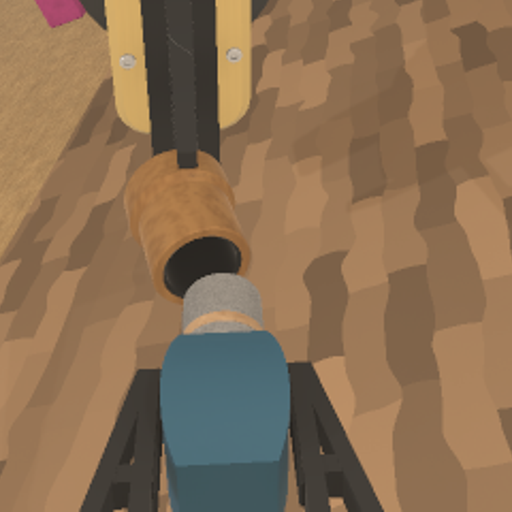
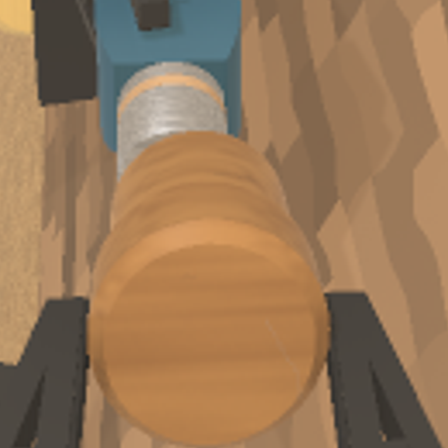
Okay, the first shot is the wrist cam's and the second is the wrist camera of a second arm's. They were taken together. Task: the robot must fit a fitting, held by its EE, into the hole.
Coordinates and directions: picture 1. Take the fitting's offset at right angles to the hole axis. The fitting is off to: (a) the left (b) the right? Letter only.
b
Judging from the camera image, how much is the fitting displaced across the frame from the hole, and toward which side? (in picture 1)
1 mm toward the right
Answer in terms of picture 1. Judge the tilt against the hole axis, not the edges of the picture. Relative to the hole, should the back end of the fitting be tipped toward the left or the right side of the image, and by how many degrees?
Toward the right side, 14 degrees
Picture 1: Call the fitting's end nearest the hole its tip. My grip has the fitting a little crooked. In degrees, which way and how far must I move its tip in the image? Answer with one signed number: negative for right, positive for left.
14°
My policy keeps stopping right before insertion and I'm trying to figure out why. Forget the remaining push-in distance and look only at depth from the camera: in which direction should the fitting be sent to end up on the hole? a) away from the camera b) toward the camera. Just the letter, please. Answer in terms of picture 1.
a
